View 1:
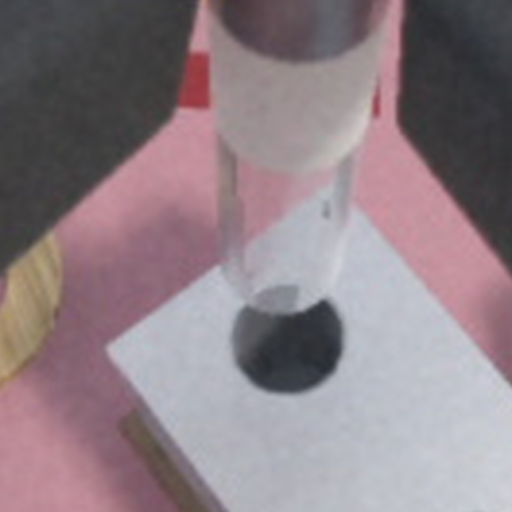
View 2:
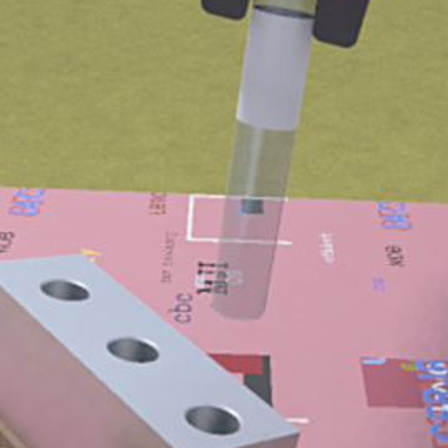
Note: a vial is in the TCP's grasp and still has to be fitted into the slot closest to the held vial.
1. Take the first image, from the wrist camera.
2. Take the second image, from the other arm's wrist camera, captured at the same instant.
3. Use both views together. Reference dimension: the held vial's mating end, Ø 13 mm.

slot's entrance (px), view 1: (287, 336)
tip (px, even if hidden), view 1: (279, 257)
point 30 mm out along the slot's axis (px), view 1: (277, 259)
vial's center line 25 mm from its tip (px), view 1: (285, 178)
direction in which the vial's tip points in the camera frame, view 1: [-0.01, 0.38, 0.92]
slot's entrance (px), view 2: (213, 418)
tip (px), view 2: (236, 310)
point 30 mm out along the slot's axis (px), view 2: (237, 310)
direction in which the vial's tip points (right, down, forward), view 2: [-0.16, 0.85, 0.50]
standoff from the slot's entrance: 30.2 mm
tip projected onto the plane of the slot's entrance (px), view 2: (212, 418)
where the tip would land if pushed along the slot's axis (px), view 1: (289, 335)
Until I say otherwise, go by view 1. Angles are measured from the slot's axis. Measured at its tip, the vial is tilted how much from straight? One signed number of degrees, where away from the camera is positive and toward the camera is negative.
+2°
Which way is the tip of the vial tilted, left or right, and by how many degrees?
Left, 3 degrees
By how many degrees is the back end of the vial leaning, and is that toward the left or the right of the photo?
3°, toward the right.
